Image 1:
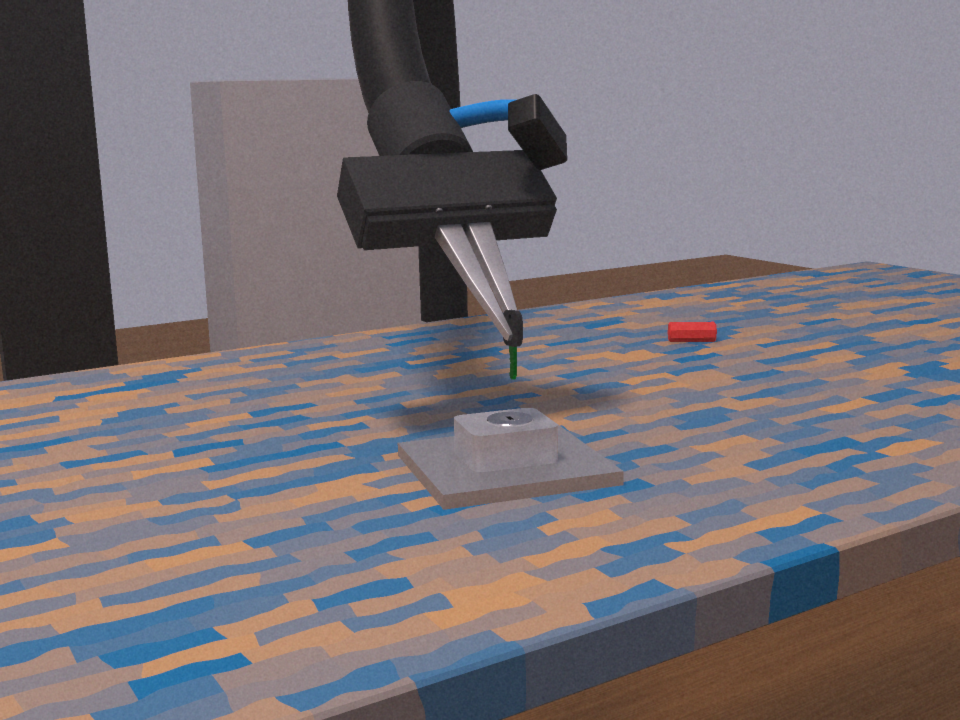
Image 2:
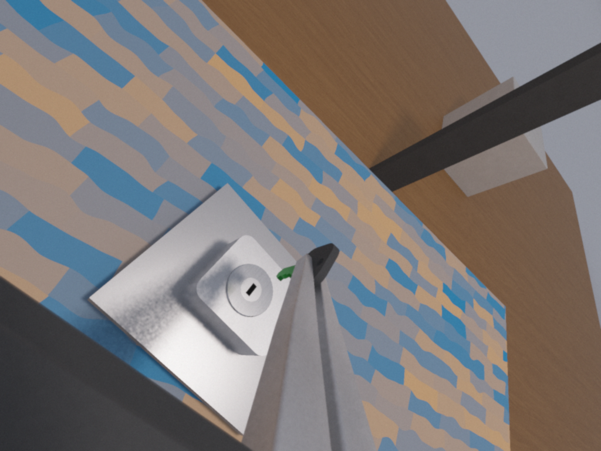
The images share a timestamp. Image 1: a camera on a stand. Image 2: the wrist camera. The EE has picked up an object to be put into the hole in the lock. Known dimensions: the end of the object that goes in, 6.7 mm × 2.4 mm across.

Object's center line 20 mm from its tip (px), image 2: (300, 270)
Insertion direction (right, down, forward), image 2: [-0.61, 0.28, 0.74]
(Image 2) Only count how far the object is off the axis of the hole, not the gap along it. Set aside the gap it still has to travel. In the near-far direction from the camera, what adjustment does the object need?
Move it nearer the camera.
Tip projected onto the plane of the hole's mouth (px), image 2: (253, 283)
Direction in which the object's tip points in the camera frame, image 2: [-0.52, 0.25, 0.82]
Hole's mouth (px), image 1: (509, 418)
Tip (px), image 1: (513, 379)
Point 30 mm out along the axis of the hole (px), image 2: (282, 280)
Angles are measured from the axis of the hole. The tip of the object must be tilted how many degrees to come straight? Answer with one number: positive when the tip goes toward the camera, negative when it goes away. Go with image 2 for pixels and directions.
+7°
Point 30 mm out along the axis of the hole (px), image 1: (509, 369)
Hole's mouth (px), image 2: (251, 289)
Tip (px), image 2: (278, 275)
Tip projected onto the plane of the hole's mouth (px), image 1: (513, 419)
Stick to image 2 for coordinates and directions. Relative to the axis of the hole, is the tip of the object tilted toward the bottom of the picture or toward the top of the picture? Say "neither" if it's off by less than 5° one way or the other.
neither
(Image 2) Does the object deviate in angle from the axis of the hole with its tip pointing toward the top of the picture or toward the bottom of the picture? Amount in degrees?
Up, 1°
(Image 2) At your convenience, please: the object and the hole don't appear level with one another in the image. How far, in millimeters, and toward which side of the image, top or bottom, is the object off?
Toward the top, 3 mm
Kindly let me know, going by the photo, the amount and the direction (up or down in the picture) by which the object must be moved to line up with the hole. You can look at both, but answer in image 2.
Down, 3 mm
